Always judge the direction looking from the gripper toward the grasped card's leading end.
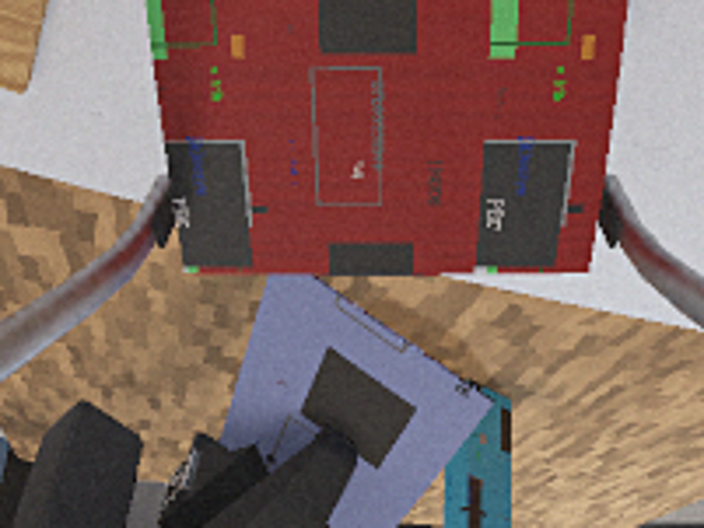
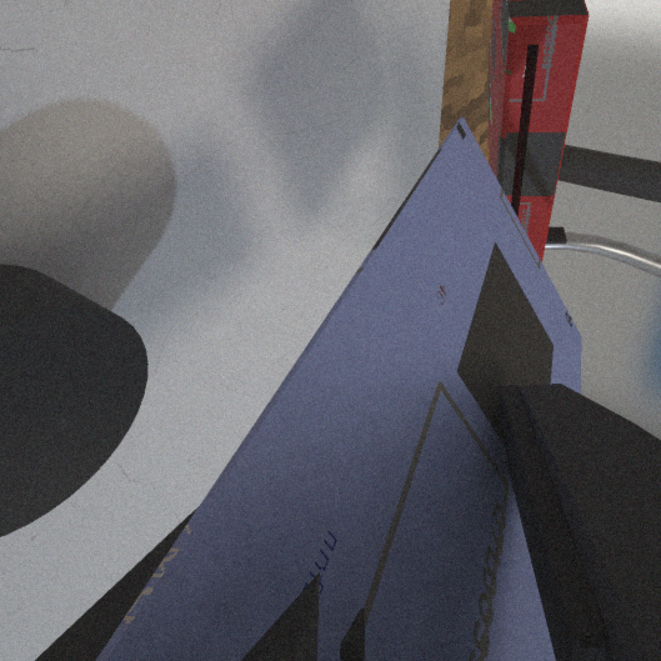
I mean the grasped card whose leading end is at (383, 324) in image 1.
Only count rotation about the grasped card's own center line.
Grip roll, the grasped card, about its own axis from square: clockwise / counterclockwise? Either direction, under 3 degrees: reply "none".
Counterclockwise
